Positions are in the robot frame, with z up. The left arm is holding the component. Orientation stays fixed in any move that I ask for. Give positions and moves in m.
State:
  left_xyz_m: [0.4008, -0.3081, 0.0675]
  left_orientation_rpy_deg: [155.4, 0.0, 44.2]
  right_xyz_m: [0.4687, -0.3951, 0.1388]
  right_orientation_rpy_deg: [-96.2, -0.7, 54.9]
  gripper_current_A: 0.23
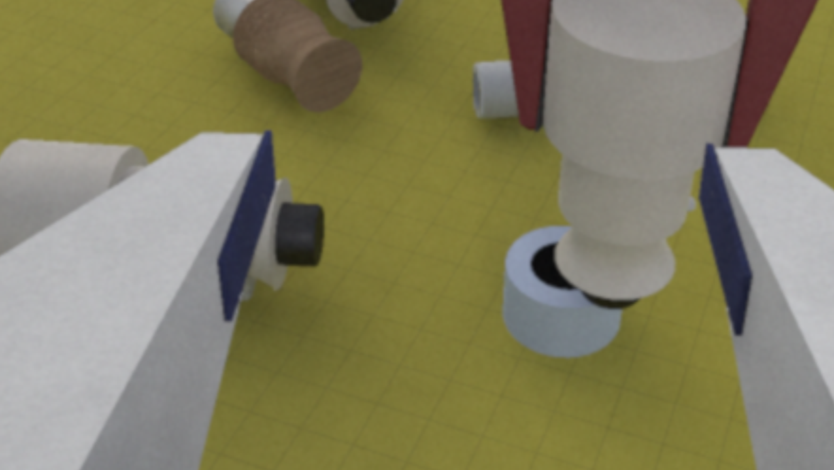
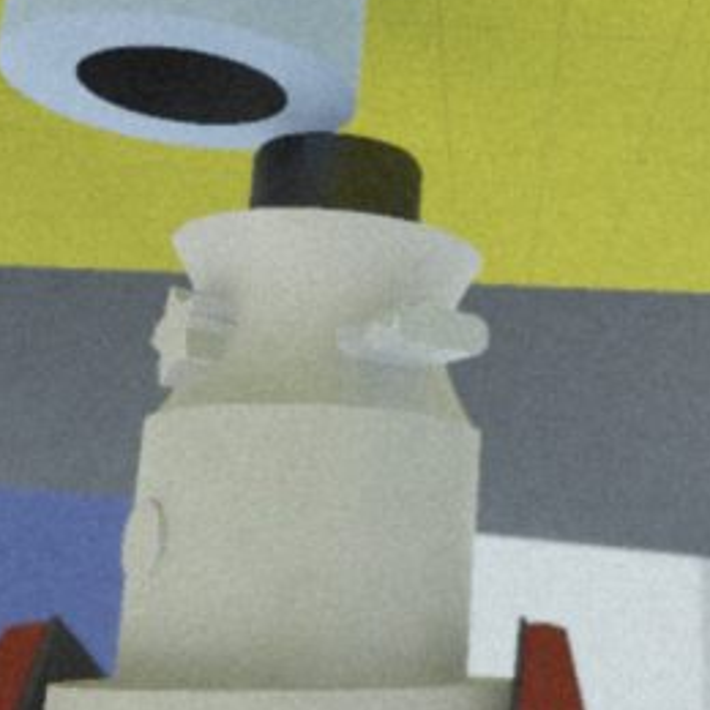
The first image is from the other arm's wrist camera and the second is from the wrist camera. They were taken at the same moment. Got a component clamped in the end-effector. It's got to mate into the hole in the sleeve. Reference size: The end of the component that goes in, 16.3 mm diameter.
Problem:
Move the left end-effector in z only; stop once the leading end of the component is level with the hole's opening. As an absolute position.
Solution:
[0.4008, -0.3081, 0.0639]
